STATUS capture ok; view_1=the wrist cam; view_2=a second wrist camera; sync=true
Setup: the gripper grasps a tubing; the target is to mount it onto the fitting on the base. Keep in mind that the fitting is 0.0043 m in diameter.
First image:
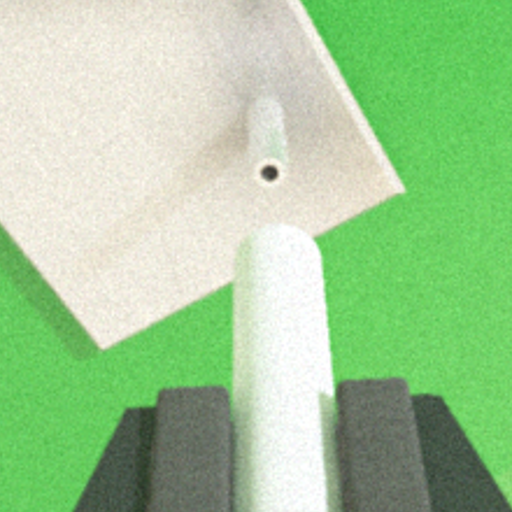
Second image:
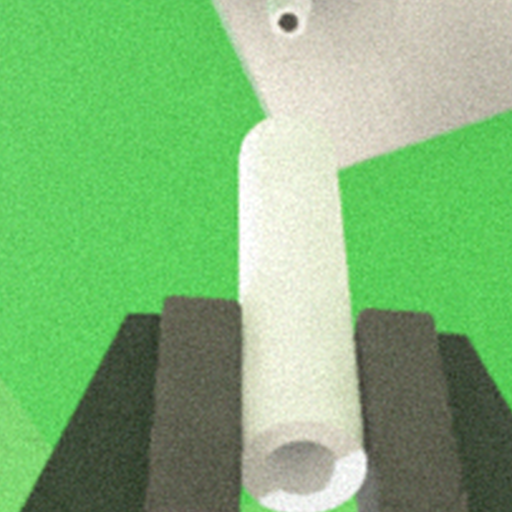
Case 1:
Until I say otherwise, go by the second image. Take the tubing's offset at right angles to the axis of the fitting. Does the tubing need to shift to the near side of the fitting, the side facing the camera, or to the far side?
near
